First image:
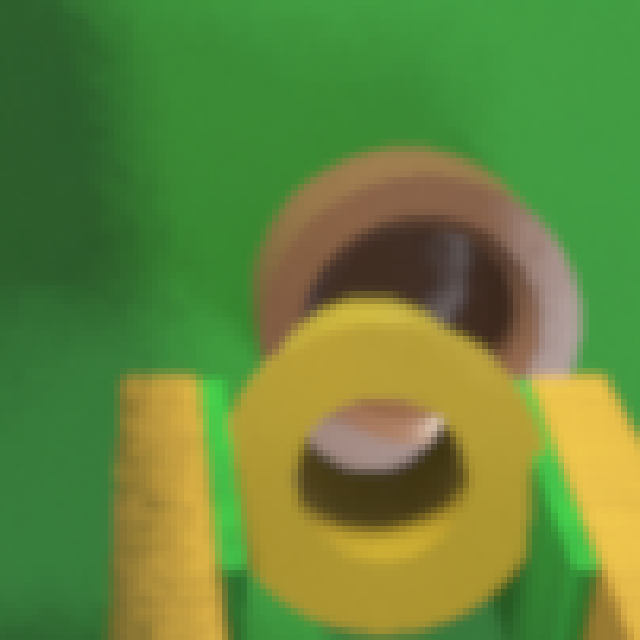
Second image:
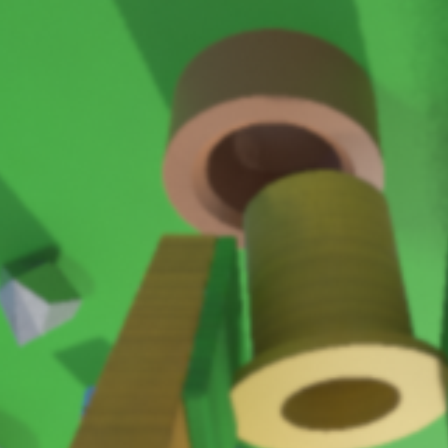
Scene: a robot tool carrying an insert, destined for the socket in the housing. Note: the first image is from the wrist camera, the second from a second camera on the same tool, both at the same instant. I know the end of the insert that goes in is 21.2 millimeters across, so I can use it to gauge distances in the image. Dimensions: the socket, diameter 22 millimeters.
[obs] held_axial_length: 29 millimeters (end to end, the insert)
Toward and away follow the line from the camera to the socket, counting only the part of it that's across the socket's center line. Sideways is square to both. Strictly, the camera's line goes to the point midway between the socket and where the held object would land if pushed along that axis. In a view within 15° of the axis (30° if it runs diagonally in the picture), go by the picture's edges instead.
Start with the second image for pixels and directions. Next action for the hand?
Tilt the insert's back end 5° to the left and 3° toward the viewer, pivoting on its leading end. Move the insert 6.4 mm to the left and 4.4 mm away from the viewer. Then guide it straight in.
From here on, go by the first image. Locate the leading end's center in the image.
[369, 399]
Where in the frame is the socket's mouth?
[419, 331]
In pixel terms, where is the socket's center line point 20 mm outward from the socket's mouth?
[448, 385]
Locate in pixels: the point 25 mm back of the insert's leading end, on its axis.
[379, 467]
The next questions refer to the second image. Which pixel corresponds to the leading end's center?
[316, 221]
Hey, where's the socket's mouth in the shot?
[274, 182]
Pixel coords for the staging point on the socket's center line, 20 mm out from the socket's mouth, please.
[272, 283]
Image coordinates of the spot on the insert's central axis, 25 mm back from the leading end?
[337, 375]
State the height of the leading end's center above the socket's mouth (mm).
12.1 mm
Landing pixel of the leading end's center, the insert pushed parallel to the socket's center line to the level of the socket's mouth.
[315, 162]
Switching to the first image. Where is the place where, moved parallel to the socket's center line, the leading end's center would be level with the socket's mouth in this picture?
[357, 366]
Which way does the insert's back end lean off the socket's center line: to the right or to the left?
Left
